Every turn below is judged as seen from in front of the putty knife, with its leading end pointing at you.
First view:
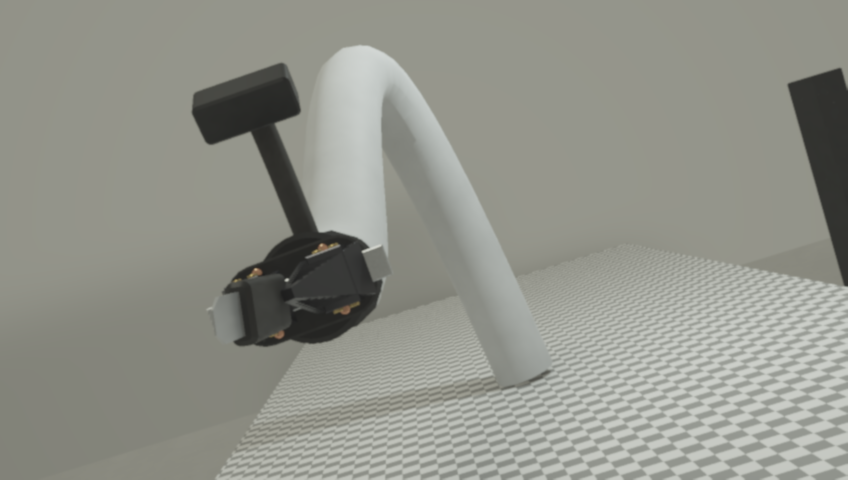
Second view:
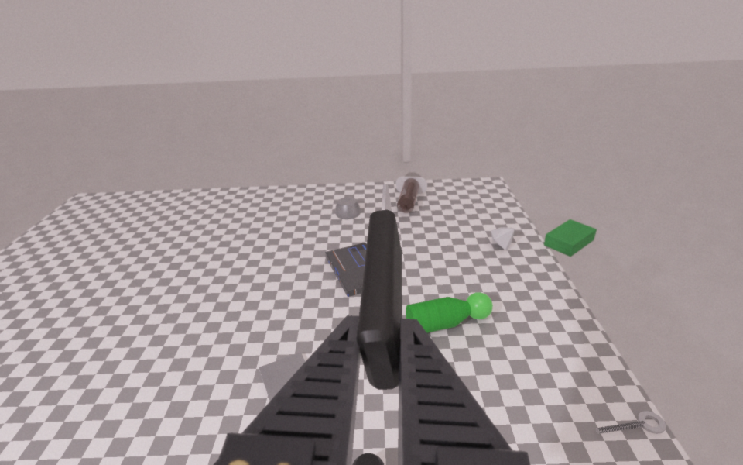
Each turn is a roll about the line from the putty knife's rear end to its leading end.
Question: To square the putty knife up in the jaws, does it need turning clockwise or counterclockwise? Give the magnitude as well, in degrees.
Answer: 12 degrees counterclockwise
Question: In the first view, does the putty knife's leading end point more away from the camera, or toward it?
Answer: toward
